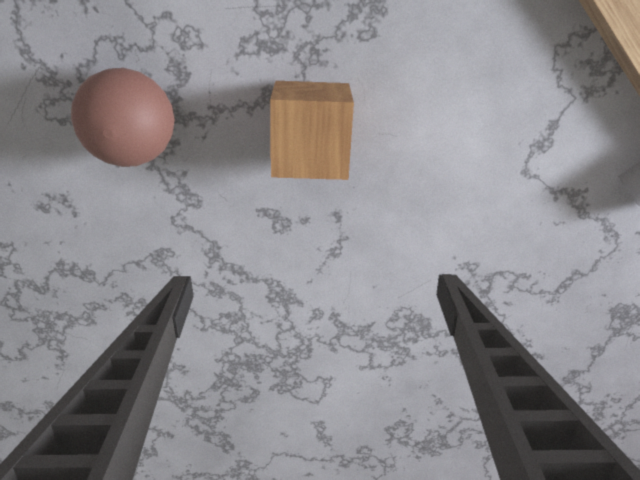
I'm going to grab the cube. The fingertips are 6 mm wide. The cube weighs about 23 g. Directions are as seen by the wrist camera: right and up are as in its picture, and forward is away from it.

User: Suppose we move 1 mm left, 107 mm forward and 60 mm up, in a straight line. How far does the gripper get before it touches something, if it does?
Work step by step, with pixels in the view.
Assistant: Path of the gripper's tip: (315, 285) to (314, 129)
Height above the table: 139 mm to 16 mm
Nothing is in the way.
Answer: All the way

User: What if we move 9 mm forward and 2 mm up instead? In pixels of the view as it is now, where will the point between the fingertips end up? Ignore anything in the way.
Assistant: (315, 275)

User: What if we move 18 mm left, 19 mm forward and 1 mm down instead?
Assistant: (250, 284)

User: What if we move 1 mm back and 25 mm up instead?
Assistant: (315, 181)

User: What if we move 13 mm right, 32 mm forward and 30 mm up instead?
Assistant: (360, 178)

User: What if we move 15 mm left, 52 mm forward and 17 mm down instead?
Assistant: (273, 321)

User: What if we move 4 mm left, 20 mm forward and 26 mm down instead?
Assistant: (301, 371)

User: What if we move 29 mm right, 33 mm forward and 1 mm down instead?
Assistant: (409, 279)
